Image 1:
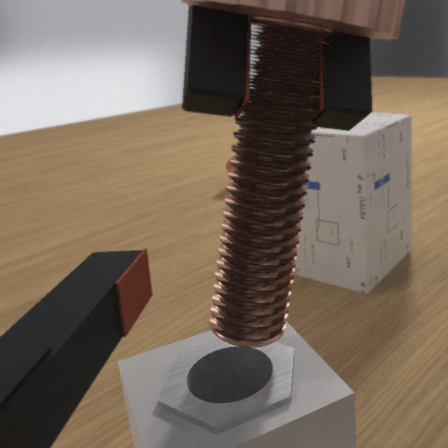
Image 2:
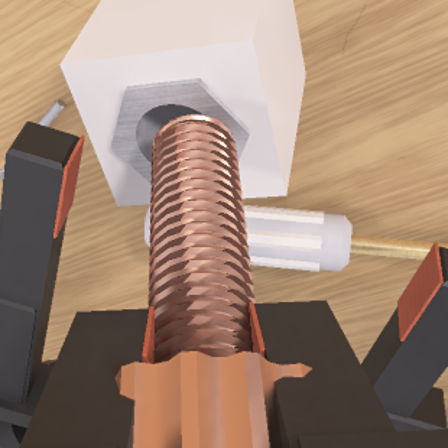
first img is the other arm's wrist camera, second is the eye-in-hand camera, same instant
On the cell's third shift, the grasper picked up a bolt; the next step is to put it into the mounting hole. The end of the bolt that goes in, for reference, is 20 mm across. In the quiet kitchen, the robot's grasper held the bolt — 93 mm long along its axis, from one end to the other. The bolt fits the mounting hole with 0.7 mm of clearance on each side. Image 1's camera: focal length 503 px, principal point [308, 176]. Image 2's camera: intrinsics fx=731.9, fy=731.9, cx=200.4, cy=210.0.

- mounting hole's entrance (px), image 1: [230, 372]
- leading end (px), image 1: [246, 327]
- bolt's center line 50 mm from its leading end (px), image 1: [274, 137]
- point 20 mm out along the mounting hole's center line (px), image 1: [221, 301]
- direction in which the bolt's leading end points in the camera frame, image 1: [-0.16, 0.96, 0.22]
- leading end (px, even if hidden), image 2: [194, 147]
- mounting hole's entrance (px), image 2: [178, 141]
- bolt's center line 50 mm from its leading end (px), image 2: [201, 314]
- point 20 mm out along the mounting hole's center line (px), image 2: [159, 193]
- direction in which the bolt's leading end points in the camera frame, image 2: [-0.03, -0.66, 0.75]
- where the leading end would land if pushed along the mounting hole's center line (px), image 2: [201, 126]
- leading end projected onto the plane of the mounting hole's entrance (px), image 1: [249, 355]
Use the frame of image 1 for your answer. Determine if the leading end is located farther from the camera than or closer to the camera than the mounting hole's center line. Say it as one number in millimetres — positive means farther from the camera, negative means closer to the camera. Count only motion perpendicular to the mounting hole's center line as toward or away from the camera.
5.4
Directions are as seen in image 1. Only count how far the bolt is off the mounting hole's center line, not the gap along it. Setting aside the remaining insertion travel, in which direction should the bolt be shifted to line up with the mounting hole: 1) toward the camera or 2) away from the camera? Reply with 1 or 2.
1
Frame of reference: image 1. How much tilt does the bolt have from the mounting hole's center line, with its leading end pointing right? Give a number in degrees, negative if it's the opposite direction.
-13
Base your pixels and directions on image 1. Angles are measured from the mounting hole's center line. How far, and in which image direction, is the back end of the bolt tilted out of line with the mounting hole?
13° to the right
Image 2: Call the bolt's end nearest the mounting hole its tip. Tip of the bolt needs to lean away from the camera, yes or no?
No
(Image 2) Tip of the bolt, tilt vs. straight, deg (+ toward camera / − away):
-4°
